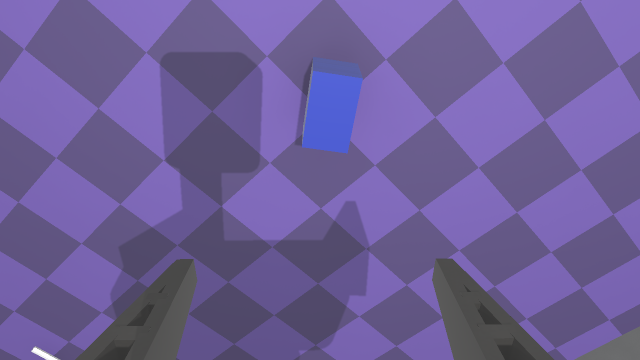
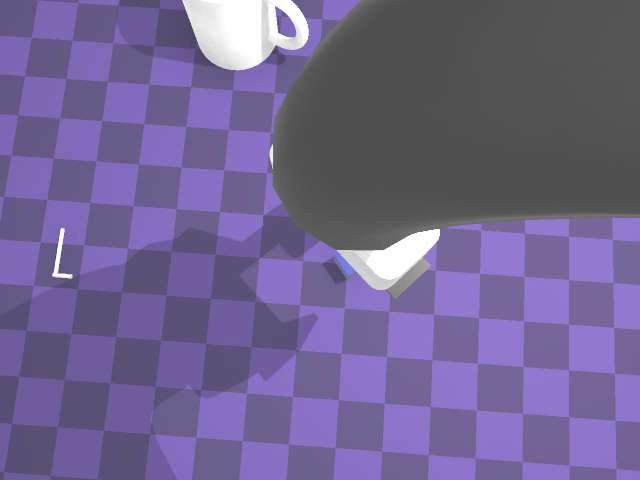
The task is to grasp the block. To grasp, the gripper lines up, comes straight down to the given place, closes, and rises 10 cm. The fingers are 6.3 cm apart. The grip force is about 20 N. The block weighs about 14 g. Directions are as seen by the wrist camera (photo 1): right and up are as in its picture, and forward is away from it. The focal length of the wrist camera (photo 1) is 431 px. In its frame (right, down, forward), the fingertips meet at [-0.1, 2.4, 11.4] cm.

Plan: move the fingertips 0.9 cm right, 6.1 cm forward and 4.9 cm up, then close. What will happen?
The fingers miss it, and close on air.

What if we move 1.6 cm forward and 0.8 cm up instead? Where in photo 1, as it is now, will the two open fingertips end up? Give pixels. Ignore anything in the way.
[211, 233] and [419, 233]

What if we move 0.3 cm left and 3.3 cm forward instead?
[213, 250] and [398, 249]
